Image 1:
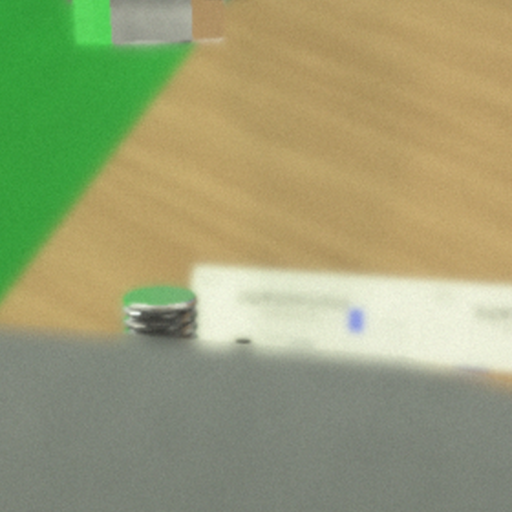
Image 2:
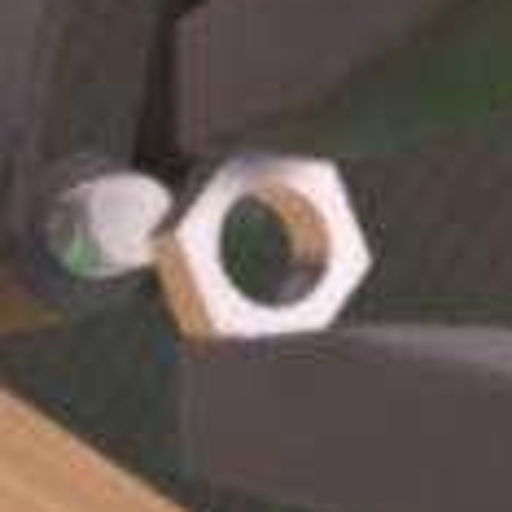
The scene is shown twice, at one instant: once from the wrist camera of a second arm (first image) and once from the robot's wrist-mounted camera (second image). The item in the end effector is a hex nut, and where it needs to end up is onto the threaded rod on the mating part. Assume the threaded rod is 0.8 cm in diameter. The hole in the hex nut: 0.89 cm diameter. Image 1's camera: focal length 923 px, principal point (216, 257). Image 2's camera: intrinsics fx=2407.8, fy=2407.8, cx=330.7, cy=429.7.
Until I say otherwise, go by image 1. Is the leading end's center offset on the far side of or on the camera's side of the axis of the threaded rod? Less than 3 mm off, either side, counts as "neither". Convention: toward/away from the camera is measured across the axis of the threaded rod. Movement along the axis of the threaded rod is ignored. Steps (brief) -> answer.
Image 1: leading end at (150, 43), threaded rod at (160, 295)
Image 2: leading end at (238, 253), threaded rod at (133, 220)
Let g be the gap along the axis, d the offset away from image 1's camera, and s the offset to the right in image 1
s ≈ -0.5 mm
In image 1 it looks 24.8 mm out along the axis: 0.96 g + 0.27 d = 24.8
In image 2 it looks 4.3 mm across the axis (down is positive): 0.92 d - 0.4 s = 4.3
Solving: g = 24.6 mm, d = 4.5 mm
=> Far side
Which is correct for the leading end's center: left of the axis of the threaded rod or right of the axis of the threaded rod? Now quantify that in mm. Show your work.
Leading end at (150, 43), threaded rod at (160, 295)
Gap along the axis ≈ 24.5 mm
Pushed straight on, it lands at (155, 283)
Its miss has a component of 4.7 px left
Scale that way ≈ 9.76 px/mm
Offset = 4.7 / 9.76 = 0.5 mm
=> 0.5 mm left
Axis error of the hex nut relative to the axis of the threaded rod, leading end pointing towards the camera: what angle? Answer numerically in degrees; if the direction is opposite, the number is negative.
0
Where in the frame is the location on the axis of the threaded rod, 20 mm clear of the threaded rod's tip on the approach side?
(156, 92)
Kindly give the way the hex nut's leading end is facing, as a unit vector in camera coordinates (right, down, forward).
[0.02, 0.97, 0.24]
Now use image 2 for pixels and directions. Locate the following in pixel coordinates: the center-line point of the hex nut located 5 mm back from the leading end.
(264, 248)
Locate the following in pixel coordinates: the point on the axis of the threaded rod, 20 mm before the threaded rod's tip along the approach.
(218, 198)
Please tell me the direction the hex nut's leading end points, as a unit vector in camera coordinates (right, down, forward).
[-0.41, 0.00, 0.91]
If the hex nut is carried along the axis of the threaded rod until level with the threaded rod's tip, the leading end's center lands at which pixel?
(131, 274)
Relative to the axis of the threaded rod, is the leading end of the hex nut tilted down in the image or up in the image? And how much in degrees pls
0 deg
